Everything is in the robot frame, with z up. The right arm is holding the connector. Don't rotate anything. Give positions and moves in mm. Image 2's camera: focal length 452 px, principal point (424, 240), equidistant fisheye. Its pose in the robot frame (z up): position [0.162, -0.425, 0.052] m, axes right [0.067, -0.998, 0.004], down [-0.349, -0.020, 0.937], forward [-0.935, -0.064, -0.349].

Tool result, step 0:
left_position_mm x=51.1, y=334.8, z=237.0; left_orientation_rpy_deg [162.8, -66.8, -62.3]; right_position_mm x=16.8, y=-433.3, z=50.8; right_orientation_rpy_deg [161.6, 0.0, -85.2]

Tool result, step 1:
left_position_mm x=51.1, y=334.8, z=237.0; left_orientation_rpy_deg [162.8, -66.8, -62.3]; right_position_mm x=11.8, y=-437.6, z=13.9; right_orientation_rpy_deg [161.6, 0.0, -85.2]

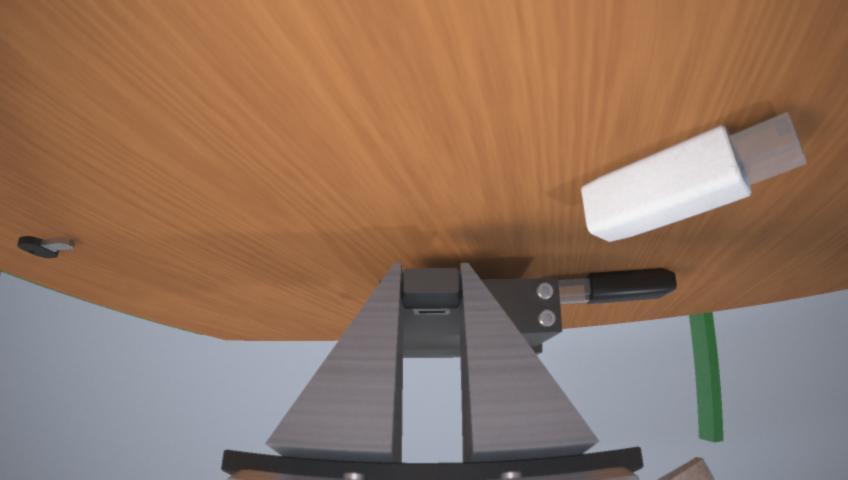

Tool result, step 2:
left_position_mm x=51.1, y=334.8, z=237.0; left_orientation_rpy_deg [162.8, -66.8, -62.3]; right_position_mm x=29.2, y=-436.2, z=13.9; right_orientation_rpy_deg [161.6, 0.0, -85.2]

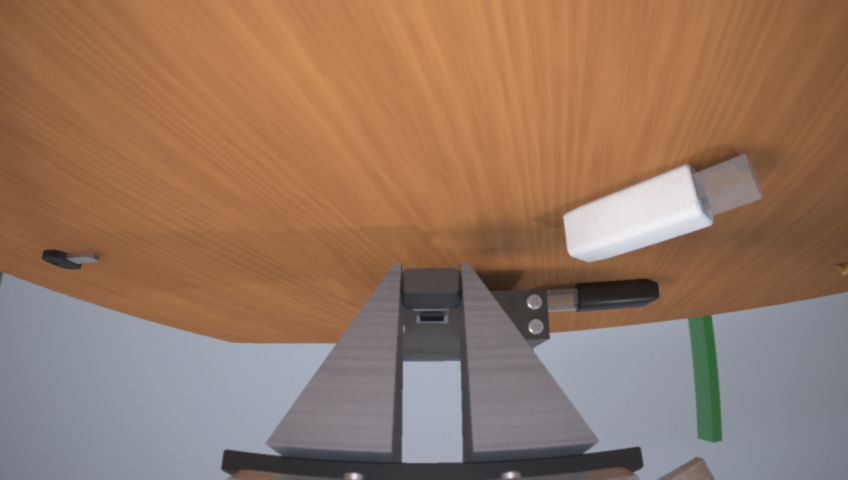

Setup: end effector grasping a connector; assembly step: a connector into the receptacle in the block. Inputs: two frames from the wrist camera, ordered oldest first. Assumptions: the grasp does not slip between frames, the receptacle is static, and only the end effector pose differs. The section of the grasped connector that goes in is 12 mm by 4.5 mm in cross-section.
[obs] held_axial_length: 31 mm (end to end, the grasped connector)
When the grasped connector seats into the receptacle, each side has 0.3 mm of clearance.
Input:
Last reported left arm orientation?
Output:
[162.8, -66.8, -62.3]
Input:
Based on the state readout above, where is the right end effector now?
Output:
x=29.2, y=-436.2, z=13.9
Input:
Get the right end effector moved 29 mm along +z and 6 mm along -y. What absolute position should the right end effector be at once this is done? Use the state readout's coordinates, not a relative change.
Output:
x=29.2, y=-442.2, z=42.9
